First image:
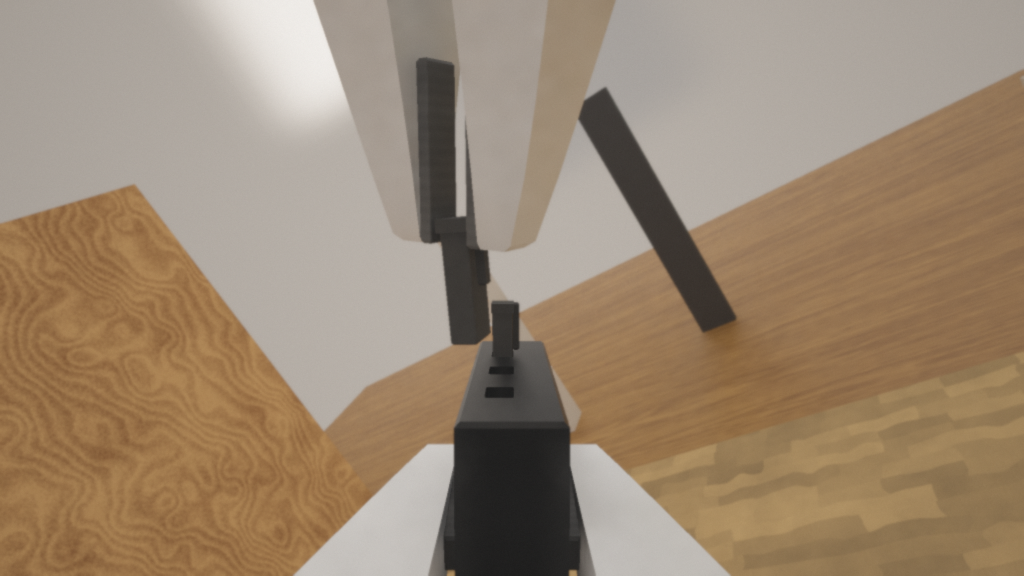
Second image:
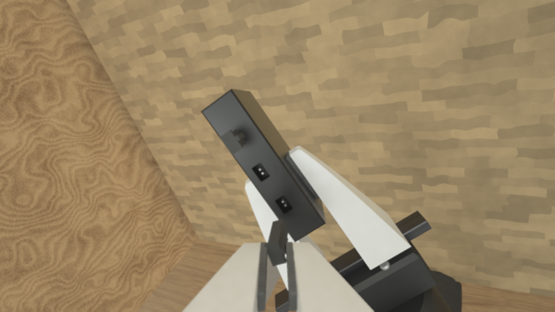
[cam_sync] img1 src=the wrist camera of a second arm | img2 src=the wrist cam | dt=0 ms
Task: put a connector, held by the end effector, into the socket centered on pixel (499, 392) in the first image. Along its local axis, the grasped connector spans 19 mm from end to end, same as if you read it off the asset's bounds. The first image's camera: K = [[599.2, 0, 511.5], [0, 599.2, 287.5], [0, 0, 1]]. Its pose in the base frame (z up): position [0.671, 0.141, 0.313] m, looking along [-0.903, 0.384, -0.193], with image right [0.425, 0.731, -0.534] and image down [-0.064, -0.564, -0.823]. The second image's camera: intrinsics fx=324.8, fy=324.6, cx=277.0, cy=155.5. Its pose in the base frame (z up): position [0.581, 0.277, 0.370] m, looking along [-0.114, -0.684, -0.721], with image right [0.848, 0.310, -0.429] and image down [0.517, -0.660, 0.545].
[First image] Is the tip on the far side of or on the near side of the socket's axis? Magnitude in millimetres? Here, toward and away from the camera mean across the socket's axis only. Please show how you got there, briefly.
The first image: tip at (471, 339), socket at (499, 392)
The second image: tip at (280, 227), socket at (283, 204)
Let g be the gap along the axis, d the offset away from the first image's camera, and s the offset to the right in the first image
s ≈ -4.5 mm
In the first image it looks 8.2 mm out along the axis: 0.97 g + 0.25 d + 0.01 s = 8.2
In the second image it looks 0.3 mm across the axis (right is positive): -0.74 d + 0.68 s = 0.3
Solving: g = 9.7 mm, d = -4.5 mm
Answer: near side, 4.5 mm
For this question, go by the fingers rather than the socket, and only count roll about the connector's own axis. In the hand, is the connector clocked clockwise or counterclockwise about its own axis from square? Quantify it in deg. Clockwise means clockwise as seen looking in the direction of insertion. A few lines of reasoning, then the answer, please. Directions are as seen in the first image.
Across its tip, its midline runs from (458, 339) to (485, 339)
Square in the fingers, that would run from (460, 338) to (482, 340)
So it's rolled about 19° counterclockwise
Answer: counterclockwise, 19 degrees
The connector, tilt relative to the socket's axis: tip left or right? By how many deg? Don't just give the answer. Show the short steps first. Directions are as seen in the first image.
Tip at (471, 339)
10 mm back along its center line: (465, 277)
If it were straight, that would be at (471, 276)
The difference has a component of 5.4 px left
At about 6.41 px/mm, that's 5.4 / 6.41 = 0.8 mm
Its rear end leans asin(0.8 / 10) = 5° that way, so its tip points right
Answer: right, 5 degrees
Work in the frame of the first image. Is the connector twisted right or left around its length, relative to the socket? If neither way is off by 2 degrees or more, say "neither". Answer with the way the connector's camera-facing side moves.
left
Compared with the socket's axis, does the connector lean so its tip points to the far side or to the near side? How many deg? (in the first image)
far side, 4 degrees
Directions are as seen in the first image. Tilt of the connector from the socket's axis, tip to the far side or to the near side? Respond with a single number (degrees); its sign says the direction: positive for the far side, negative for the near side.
4
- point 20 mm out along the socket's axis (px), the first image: (499, 272)
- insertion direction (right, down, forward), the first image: [0.00, 1.00, 0.08]
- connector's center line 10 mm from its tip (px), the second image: (277, 240)
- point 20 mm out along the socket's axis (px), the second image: (280, 222)
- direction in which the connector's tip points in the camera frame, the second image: [0.10, -0.28, 0.95]
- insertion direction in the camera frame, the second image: [0.08, -0.17, 0.98]
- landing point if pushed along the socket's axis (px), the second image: (281, 218)
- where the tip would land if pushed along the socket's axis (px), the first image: (471, 399)
